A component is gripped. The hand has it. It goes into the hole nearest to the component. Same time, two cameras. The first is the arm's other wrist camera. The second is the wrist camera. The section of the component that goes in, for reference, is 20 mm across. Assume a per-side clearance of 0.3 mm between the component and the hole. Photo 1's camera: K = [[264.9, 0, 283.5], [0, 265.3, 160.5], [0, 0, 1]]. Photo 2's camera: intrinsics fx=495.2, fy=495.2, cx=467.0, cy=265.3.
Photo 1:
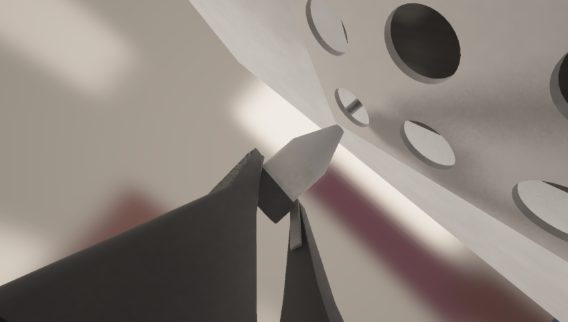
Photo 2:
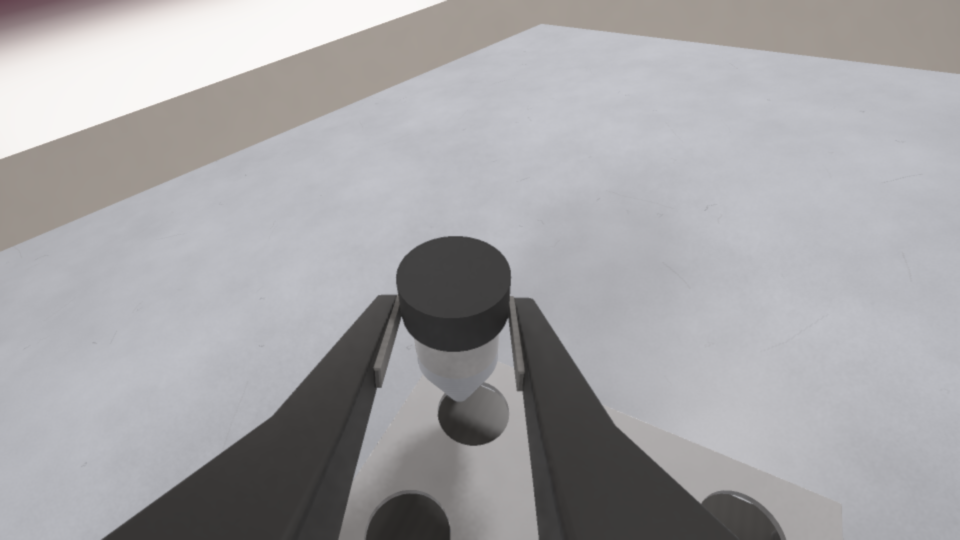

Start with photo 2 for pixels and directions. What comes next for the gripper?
Shift the component 4 mm to the right. Then push it straight in.
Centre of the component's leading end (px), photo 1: (339, 128)
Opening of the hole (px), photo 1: (351, 108)
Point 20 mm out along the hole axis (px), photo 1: (315, 137)
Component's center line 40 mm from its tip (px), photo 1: (269, 190)
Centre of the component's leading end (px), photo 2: (459, 393)
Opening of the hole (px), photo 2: (473, 411)
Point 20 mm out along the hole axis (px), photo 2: (475, 372)
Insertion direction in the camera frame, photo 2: [-0.01, 0.71, 0.70]
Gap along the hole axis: 9 mm
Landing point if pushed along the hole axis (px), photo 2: (459, 410)
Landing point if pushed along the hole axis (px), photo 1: (355, 115)
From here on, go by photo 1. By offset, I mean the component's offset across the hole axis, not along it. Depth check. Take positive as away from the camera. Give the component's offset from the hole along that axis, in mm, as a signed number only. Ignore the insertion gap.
+1
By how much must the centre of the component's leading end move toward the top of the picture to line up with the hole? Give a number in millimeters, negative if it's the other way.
4
